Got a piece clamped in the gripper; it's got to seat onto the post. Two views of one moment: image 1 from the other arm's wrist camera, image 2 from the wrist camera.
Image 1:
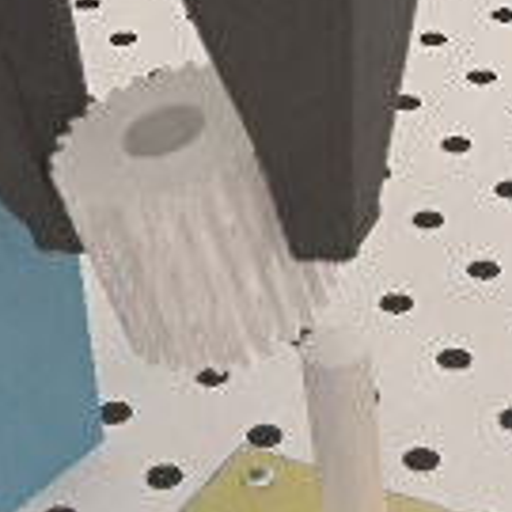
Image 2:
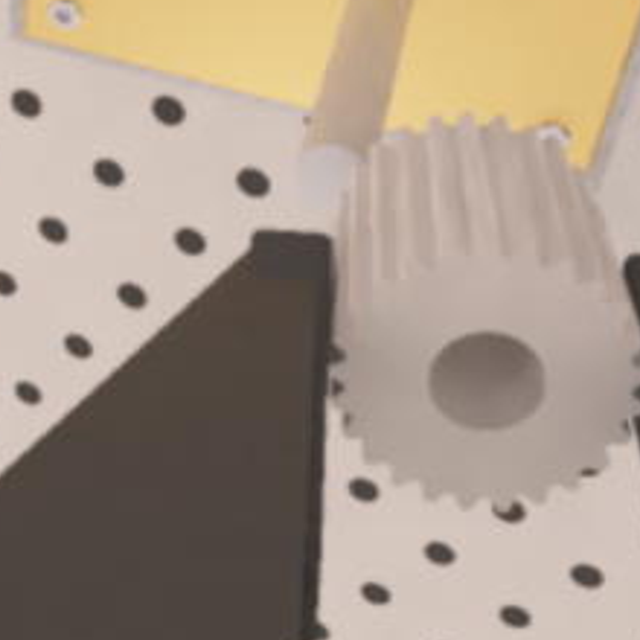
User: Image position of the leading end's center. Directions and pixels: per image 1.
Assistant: [230, 298]

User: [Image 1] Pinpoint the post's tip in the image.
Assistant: [334, 345]

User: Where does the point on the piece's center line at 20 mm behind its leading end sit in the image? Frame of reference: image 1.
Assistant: [168, 144]

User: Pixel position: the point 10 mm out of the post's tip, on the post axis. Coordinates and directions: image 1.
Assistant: [324, 263]

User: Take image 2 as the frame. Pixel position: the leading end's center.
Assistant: [465, 231]

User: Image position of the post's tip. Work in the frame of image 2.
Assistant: [332, 178]

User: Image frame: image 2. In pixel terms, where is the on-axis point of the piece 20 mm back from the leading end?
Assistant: [484, 368]

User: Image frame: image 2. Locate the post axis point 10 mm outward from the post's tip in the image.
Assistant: [313, 247]

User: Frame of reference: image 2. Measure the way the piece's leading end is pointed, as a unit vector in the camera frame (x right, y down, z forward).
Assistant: [0.09, -0.33, 0.94]

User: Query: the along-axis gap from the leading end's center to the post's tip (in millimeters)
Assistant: 2 mm

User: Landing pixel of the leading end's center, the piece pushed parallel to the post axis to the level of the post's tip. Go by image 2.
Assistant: [467, 215]

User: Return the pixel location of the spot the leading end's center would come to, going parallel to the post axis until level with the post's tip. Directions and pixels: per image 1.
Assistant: [233, 316]

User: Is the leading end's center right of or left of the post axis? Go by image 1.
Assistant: Left

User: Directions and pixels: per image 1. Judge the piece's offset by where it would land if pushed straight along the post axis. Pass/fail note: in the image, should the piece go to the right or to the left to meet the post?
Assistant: To the right

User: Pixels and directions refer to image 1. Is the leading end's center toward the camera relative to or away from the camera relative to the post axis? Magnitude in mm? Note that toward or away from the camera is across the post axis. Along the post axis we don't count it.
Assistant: Away, 8 mm

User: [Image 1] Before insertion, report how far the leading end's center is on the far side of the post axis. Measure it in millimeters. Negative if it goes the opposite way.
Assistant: 8

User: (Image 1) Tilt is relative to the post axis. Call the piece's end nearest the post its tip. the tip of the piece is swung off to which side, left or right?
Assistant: right

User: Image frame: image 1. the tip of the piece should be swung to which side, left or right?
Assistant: left

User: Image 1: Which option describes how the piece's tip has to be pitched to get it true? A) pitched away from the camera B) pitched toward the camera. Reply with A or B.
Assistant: B

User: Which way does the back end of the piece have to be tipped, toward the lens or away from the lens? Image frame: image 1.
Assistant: Away from the lens

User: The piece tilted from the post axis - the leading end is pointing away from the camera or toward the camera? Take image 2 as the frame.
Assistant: Away

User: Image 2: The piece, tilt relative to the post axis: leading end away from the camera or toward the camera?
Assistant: Away
